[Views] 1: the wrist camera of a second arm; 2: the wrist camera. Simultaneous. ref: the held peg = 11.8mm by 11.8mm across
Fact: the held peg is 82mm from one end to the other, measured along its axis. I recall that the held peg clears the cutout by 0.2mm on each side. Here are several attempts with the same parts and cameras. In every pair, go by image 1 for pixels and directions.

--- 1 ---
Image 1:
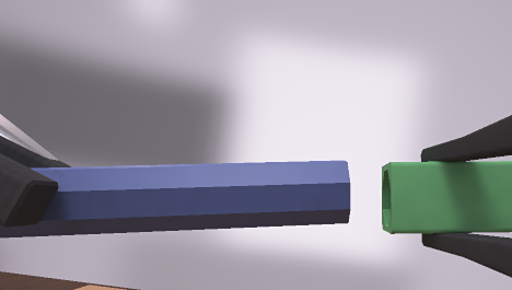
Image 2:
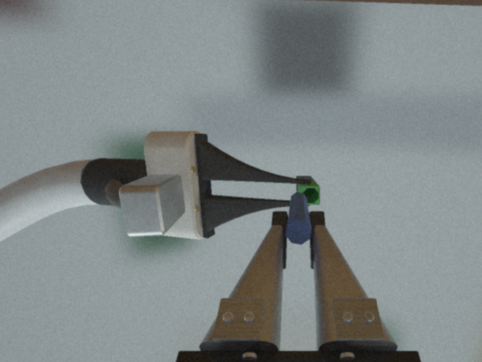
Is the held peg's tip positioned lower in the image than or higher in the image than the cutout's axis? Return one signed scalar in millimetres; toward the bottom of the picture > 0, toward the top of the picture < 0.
-1.5

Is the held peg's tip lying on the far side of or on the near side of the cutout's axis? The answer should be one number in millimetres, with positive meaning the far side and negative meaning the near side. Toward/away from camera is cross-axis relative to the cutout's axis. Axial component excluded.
-10.2

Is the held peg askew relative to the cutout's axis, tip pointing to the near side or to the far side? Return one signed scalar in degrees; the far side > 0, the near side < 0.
4.3

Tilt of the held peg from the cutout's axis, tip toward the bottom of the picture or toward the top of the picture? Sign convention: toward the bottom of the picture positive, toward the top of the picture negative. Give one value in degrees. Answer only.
-1.4
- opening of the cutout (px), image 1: (386, 198)

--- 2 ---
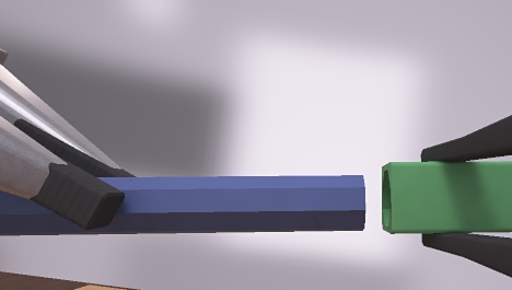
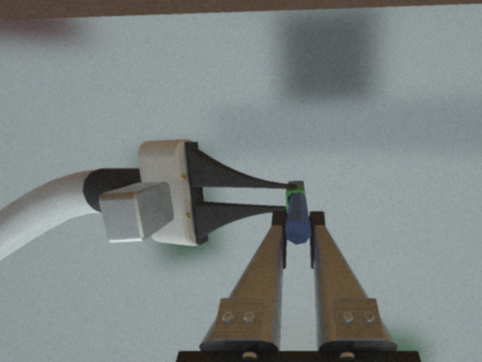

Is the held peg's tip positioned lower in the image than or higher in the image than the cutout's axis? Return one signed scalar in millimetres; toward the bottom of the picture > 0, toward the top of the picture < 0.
1.1

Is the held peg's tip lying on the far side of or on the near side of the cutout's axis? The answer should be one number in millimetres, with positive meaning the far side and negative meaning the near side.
2.1

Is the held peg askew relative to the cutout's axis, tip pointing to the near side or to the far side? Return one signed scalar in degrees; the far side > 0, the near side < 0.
0.0

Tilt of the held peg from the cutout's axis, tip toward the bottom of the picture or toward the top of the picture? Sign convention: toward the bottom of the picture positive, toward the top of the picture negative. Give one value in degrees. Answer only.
0.0
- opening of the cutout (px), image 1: (386, 198)

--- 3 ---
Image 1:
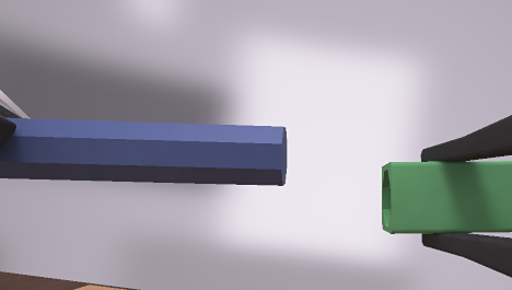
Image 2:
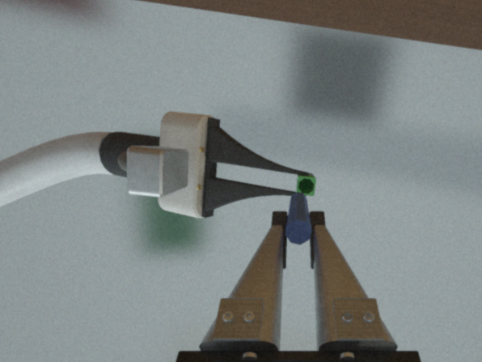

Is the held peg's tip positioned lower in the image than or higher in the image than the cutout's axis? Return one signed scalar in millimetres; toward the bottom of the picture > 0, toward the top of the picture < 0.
-9.1

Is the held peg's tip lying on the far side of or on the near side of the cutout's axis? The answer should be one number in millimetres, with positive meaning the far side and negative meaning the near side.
-4.8

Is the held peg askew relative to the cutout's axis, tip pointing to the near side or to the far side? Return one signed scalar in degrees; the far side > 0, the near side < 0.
-0.3

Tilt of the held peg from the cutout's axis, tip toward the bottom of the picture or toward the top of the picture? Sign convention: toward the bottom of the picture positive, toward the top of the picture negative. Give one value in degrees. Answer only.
2.1
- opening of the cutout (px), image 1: (386, 198)

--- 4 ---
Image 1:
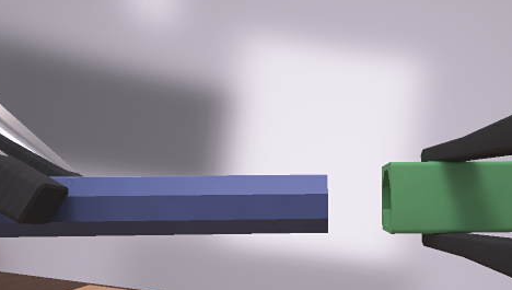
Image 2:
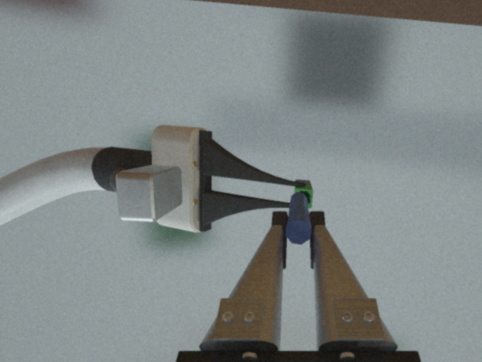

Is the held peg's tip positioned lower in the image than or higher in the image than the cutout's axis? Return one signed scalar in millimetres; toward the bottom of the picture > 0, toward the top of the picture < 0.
0.9

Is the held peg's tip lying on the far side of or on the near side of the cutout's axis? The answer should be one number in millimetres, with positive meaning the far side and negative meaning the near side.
-3.8

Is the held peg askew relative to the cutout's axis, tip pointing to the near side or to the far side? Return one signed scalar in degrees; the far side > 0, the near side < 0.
0.0

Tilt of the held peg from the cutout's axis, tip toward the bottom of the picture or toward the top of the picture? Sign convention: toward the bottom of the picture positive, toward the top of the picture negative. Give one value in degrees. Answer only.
0.0
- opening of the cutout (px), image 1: (386, 198)

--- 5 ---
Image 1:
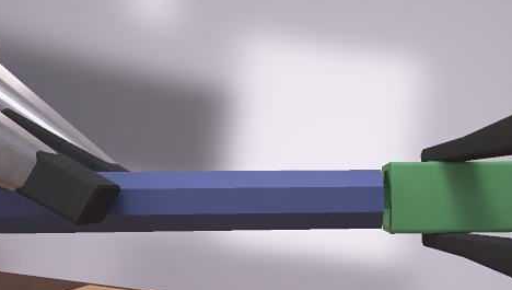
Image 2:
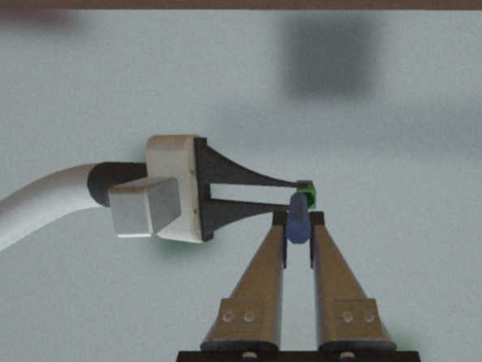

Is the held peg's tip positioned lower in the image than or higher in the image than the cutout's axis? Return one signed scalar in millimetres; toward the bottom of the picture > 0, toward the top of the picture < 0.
0.2

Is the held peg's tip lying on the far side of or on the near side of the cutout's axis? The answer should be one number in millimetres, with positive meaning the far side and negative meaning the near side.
-5.9

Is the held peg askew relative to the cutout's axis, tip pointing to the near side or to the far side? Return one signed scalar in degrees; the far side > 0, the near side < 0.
0.3

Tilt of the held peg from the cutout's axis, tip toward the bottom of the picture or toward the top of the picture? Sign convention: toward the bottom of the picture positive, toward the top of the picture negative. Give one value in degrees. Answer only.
0.0
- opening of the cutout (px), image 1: (386, 198)
